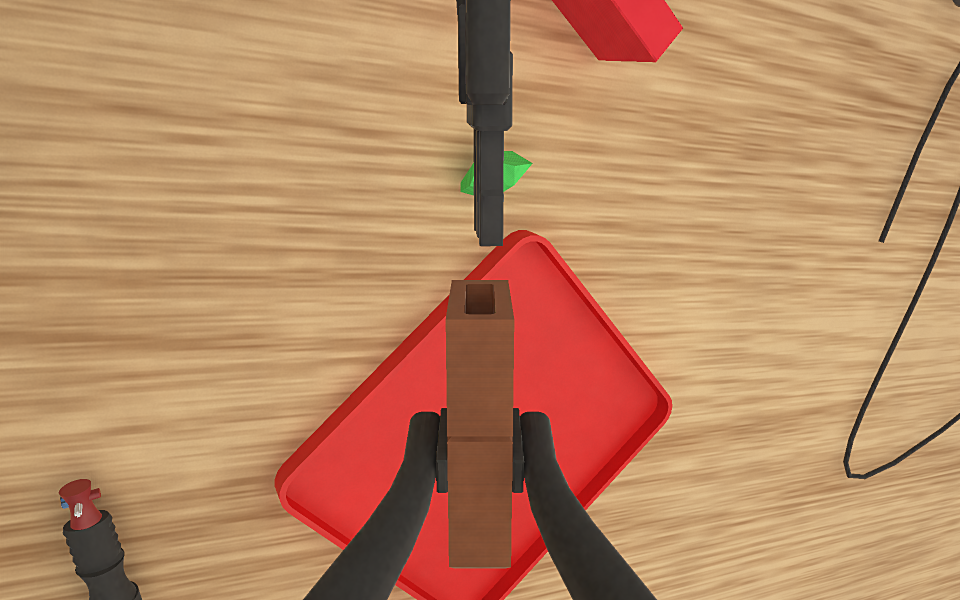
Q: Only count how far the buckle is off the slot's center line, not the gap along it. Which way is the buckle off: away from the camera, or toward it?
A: away

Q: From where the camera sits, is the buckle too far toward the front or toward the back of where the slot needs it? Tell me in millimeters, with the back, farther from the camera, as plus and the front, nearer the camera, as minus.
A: +11.1 mm

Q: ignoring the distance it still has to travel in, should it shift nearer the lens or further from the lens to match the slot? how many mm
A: nearer the lens, 11.1 mm

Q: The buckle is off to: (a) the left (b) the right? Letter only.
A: b

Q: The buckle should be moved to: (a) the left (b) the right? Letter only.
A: a

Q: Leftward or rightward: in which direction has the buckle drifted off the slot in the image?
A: Rightward
